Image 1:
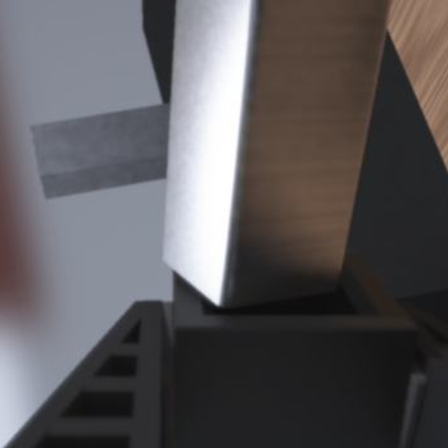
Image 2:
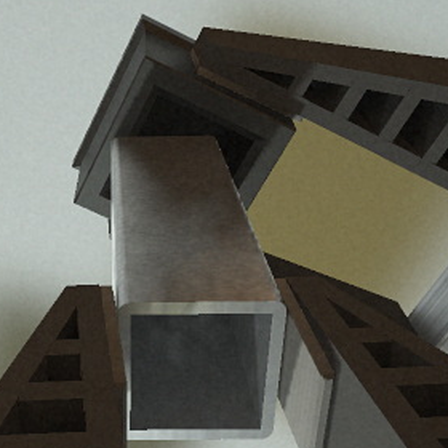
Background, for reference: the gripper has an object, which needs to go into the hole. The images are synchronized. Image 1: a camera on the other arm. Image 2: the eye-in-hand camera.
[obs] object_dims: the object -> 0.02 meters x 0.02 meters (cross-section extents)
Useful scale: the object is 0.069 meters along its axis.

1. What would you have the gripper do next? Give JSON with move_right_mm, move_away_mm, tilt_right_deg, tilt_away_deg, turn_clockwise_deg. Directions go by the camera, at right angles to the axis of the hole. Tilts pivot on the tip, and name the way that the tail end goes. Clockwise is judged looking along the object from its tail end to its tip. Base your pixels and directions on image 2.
{"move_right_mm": 3.8, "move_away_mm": -3.2, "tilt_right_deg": -3, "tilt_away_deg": 2, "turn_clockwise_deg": 26}

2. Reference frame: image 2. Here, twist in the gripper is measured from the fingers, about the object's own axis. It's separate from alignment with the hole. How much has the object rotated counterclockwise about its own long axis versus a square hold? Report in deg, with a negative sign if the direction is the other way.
0
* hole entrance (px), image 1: (279, 282)
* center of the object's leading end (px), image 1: (246, 272)
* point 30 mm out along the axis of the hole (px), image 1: (296, 66)
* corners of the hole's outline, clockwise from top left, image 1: (206, 259), (332, 259), (365, 310), (214, 310)
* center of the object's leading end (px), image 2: (162, 187)
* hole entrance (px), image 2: (181, 168)
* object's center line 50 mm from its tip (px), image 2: (185, 305)
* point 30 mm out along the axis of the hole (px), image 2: (187, 233)
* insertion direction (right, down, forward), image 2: [0.07, -0.54, 0.84]
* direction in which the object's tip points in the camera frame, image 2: [0.02, -0.50, 0.86]
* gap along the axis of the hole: 1.0 mm
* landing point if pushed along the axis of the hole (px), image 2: (162, 185)
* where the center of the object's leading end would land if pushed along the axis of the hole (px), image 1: (246, 278)
